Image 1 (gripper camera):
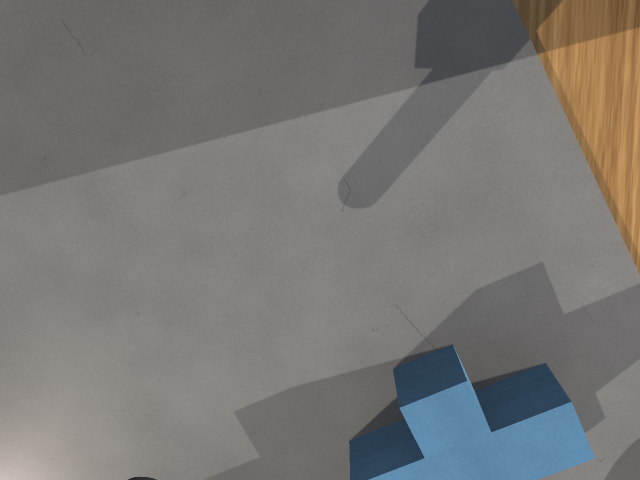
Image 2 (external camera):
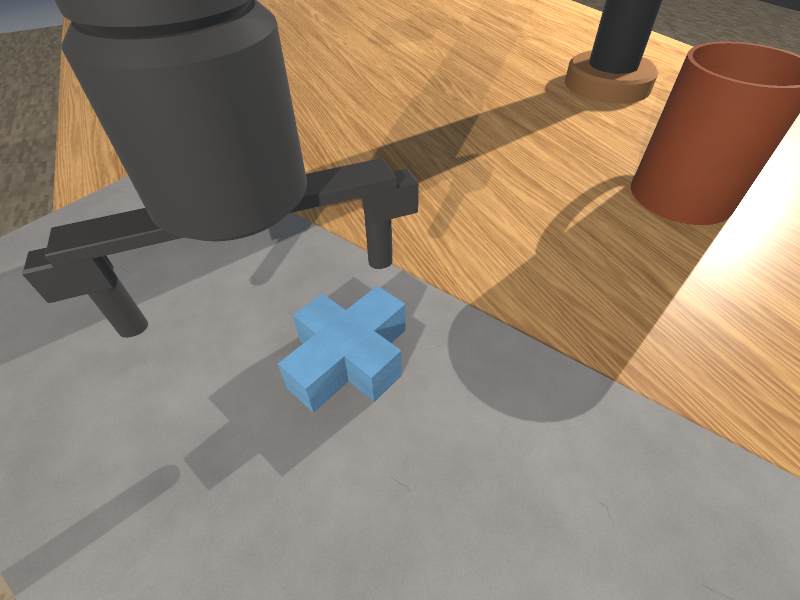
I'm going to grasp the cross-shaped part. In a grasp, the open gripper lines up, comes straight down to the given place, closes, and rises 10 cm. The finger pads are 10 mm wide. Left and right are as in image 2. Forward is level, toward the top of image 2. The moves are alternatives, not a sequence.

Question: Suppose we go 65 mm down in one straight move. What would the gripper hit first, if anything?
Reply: The cross-shaped part

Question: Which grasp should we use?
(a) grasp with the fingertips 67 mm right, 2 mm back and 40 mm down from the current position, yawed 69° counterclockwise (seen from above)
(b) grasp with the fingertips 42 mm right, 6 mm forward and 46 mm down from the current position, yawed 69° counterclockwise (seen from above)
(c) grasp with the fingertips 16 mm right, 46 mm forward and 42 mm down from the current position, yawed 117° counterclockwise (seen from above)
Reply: (b)

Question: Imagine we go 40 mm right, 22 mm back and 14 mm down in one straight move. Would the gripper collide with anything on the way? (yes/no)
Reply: no

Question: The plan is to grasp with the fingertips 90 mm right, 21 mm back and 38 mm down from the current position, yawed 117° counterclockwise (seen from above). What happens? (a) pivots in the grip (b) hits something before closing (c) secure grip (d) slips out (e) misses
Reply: b

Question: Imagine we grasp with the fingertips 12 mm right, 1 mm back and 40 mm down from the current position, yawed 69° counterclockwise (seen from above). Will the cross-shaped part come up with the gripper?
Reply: No.

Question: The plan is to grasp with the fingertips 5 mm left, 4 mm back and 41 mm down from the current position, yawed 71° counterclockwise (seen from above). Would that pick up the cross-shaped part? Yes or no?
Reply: No
